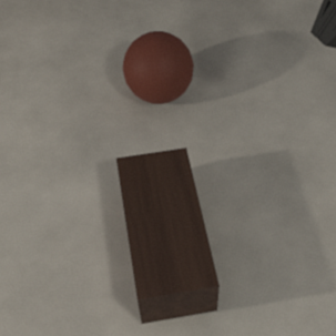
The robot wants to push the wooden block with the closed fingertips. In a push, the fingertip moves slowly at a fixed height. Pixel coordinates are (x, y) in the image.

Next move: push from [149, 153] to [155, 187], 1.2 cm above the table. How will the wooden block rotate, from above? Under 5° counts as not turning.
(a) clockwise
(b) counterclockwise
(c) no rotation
c
